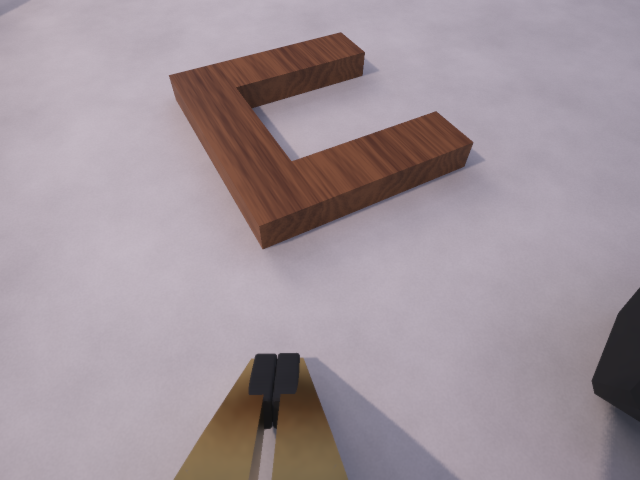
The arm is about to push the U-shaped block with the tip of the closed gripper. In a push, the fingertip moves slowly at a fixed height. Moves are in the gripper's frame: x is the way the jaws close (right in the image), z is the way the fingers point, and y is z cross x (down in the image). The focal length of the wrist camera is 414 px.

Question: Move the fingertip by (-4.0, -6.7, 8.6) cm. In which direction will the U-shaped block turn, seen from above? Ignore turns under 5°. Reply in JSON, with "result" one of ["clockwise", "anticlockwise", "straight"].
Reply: {"result": "straight"}
